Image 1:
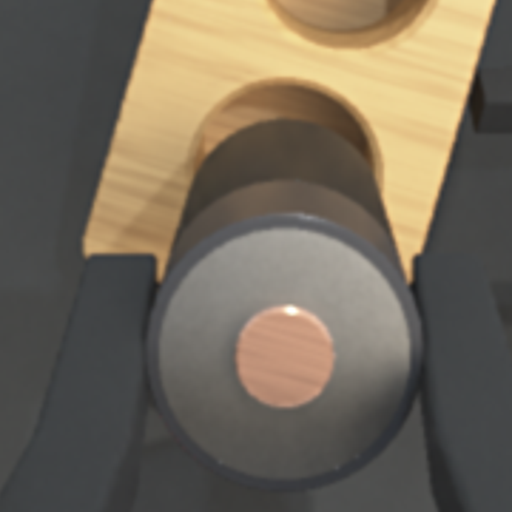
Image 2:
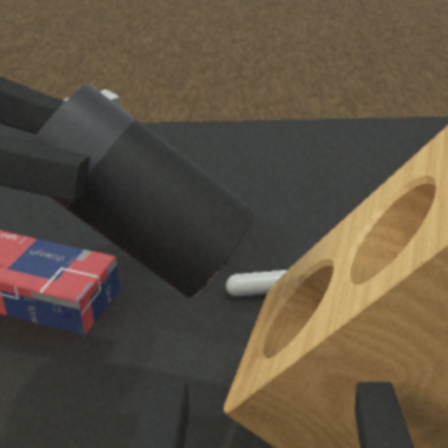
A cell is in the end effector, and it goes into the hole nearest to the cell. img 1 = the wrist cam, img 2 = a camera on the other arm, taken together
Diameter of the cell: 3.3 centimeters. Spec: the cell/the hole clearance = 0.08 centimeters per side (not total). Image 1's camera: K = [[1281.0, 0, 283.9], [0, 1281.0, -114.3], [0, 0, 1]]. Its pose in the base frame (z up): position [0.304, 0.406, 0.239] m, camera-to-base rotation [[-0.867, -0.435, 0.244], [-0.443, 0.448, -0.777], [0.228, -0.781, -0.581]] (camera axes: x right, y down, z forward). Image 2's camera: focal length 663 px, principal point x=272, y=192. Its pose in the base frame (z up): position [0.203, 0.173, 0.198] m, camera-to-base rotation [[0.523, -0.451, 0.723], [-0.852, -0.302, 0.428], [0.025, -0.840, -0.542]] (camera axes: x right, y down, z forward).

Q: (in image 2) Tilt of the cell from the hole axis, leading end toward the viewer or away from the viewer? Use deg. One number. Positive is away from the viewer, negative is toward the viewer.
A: 0
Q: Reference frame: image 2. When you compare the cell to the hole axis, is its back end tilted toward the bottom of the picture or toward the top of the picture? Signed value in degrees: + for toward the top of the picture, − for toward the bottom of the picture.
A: 0
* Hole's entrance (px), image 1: x=284, y=176
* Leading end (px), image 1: x=284, y=217
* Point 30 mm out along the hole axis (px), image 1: x=284, y=219
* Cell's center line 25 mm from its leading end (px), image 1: x=284, y=262
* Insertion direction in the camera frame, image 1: [0.00, -0.01, 1.00]
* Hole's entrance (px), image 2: x=294, y=308
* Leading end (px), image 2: x=221, y=253
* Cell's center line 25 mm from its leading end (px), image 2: x=154, y=203
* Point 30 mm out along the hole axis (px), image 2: x=217, y=250
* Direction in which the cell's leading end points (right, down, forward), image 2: [0.78, 0.61, 0.16]
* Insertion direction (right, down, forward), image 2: [0.78, 0.61, 0.16]
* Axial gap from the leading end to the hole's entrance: 28 mm
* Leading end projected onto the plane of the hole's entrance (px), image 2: x=294, y=308
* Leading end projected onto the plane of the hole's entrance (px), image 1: x=284, y=177
